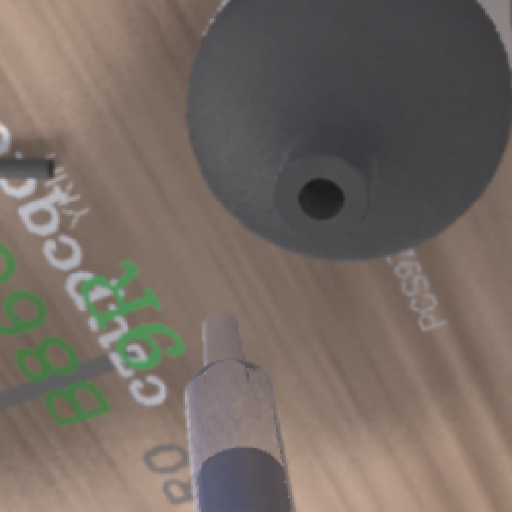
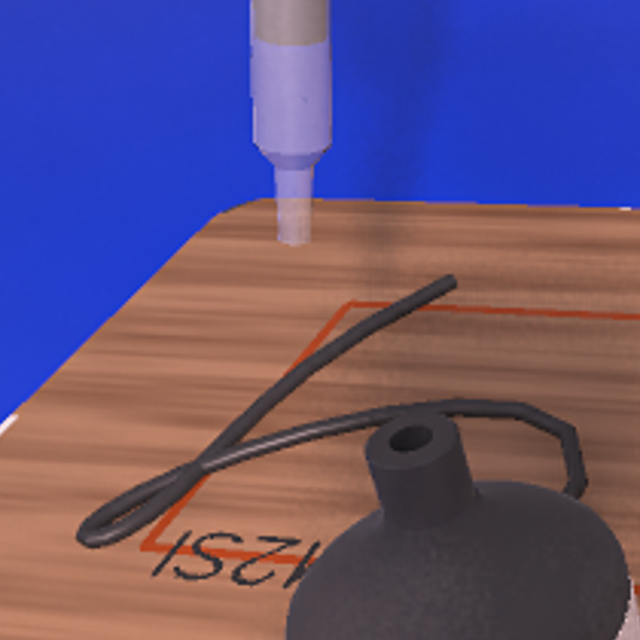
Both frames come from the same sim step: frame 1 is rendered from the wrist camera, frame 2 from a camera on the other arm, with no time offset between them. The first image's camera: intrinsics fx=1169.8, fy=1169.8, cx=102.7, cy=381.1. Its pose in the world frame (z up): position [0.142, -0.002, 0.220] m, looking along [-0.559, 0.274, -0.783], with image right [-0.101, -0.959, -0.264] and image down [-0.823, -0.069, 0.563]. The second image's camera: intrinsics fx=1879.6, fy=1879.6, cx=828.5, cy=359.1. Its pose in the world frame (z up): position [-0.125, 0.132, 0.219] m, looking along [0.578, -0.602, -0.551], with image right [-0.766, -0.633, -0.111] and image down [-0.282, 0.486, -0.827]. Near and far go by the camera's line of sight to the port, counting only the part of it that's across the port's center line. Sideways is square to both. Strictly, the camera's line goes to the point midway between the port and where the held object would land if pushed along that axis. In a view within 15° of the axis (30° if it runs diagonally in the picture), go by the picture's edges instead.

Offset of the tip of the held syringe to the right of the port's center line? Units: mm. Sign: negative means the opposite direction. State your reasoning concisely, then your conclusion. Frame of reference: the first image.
Tip at [220, 325], port at [321, 199]
Gap along the axis ≈ 35.9 mm
Pushed straight in, it lands at [267, 190]
Its miss has a component of 53.5 px left
Scale that way ≈ 7.21 px/mm
Offset = 53.5 / 7.21 = 7.4 mm
Answer: -7.4

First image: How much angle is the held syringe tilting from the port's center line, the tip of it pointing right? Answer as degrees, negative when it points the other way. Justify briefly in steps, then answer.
Tip at [220, 325]
30 mm back along its center line: [243, 503]
If it were straight, that would be at [162, 489]
The difference has a component of 82.2 px right
At about 10.5 px/mm, that's 82.2 / 10.5 = 7.8 mm
Its back end leans asin(7.8 / 30) = 15° that way, so its tip points left
Answer: -15
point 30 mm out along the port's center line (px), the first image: [291, 311]
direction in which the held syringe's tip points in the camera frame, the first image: [0.00, -0.61, 0.79]
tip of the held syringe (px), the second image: [295, 239]
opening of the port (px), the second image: [410, 438]
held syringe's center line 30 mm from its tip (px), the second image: [290, 8]
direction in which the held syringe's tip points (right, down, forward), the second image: [-0.10, 0.91, 0.41]
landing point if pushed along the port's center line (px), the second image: [364, 463]

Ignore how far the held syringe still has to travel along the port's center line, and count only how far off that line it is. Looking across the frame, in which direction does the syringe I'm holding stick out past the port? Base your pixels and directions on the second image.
To the left.

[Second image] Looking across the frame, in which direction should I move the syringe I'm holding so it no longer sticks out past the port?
To the right.
